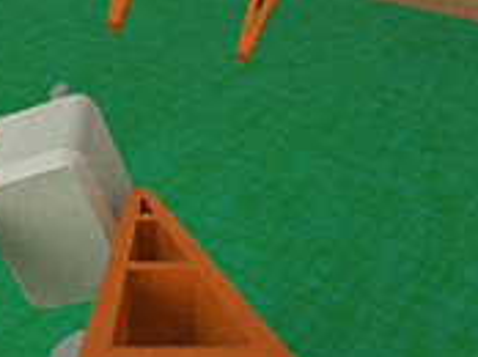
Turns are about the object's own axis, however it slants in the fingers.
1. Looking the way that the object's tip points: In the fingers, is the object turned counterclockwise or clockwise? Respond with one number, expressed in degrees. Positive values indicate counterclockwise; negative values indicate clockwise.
19

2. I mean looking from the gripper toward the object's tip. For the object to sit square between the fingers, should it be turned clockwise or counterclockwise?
clockwise
